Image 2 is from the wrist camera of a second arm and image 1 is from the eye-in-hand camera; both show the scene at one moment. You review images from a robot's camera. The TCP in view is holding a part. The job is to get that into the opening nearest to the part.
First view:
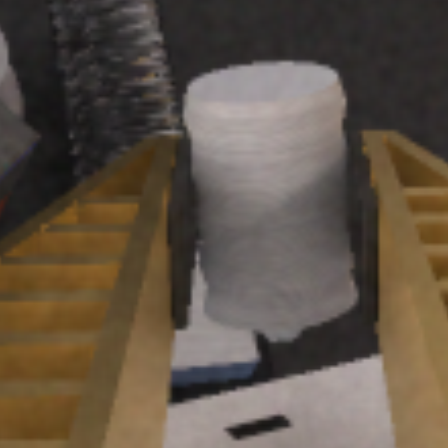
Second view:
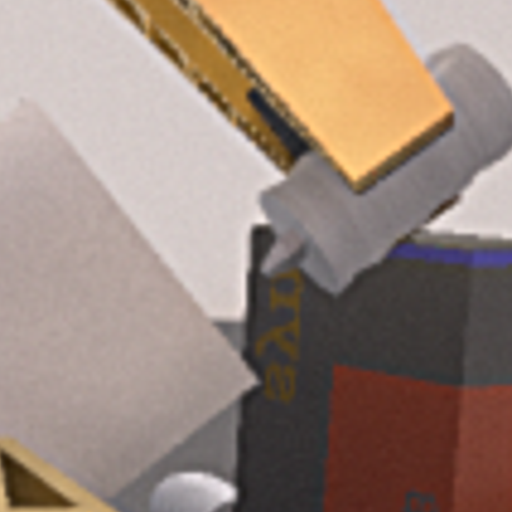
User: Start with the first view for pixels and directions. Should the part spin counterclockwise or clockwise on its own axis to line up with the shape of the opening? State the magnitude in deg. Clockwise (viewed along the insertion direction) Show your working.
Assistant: Across its tip, its midline runs from (271, 339) to (295, 336)
Matched to the opening, that would run from (273, 341) to (293, 335)
So it's rolled about 22° clockwise
Answer: 22° counterclockwise
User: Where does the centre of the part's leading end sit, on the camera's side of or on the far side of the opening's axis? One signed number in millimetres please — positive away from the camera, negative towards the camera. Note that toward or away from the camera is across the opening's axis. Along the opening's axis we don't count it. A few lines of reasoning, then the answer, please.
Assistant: The first view: tip at (283, 338), opening at (258, 426)
The second view: tip at (265, 271), opening at (178, 288)
Let g be the gap along the axis, d the offset away from the first view's camera, and s the offset to the right in the first view
s ≈ 2.8 mm
In the first view it looks 10.9 mm out along the axis: 0.86 g + 0.5 d = 10.9
In the second view it looks 4.8 mm across the axis (down is positive): 0.93 d - 0.36 s = 4.8
Solving: g = 9.0 mm, d = 6.2 mm
Answer: +6.2
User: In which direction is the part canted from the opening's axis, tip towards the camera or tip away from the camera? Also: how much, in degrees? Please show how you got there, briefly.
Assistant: Tip at (283, 338)
30 mm back along its center line: (264, 107)
If it were straight, that would be at (287, 103)
The difference has a component of 3.4 px towards the camera
At about 2.65 px/mm, that's 3.4 / 2.65 = 1.3 mm
Its back end leans asin(1.3 / 30) = 2° that way, so its tip points away from the camera
Answer: 2° away
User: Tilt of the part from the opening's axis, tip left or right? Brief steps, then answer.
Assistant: Tip at (283, 338)
30 mm back along its center line: (264, 107)
If it were straight, that would be at (287, 103)
The difference has a component of 22.6 px left
At about 8.75 px/mm, that's 22.6 / 8.75 = 2.6 mm
Its back end leans asin(2.6 / 30) = 5° that way, so its tip points right
Answer: right
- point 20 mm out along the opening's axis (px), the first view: (260, 276)
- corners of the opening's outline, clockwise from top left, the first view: (224, 428), (280, 414), (292, 425), (236, 439)
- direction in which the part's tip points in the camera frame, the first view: [0.07, 0.94, 0.33]
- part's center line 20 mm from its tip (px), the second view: (397, 162)
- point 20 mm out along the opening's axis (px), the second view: (310, 182)
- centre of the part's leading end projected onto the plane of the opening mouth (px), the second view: (204, 319)
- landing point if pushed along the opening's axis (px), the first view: (282, 402)
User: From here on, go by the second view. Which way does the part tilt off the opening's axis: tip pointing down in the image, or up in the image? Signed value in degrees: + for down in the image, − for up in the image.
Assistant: +1
